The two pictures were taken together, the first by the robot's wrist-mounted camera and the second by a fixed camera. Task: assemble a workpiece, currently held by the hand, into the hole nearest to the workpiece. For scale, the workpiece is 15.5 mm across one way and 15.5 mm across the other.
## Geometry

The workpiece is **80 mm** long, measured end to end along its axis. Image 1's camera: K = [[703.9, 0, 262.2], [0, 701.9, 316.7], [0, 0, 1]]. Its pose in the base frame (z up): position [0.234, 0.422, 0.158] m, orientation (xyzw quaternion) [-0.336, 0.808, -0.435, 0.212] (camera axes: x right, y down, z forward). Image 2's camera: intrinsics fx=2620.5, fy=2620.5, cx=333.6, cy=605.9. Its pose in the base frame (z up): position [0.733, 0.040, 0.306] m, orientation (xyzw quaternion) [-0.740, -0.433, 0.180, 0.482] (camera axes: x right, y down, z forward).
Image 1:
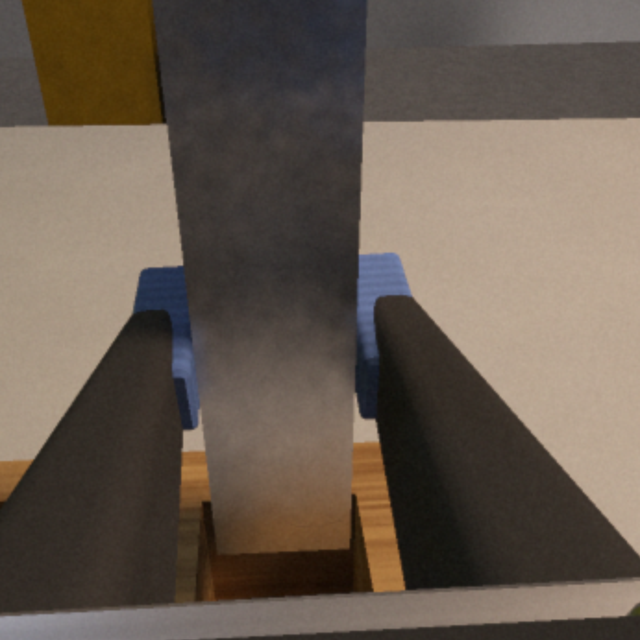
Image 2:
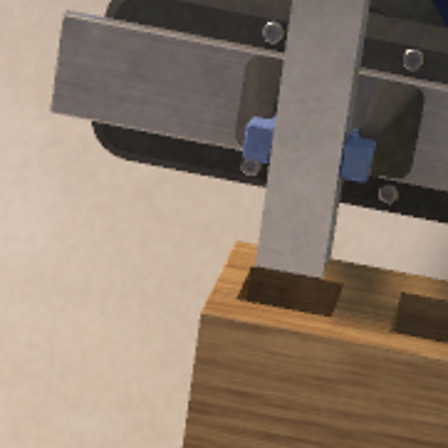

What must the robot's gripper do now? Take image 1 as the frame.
It's lined up and straight, so slide it straight in.
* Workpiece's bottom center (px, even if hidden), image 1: x=280, y=505
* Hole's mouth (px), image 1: x=282, y=560
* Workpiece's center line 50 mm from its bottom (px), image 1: x=263, y=112
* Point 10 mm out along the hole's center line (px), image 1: x=279, y=506
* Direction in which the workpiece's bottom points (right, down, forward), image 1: [0.04, 0.85, 0.53]
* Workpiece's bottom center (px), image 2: x=293, y=262
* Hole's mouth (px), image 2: x=290, y=291
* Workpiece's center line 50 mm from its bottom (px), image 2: x=324, y=51
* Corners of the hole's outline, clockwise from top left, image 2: x=251, y=266, x=343, y=283, x=331, y=317, x=236, y=299
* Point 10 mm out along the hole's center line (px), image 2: x=296, y=251
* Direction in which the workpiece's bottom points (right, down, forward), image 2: [-0.14, 0.87, 0.47]
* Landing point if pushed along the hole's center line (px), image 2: x=288, y=294
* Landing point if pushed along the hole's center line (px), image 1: x=283, y=546
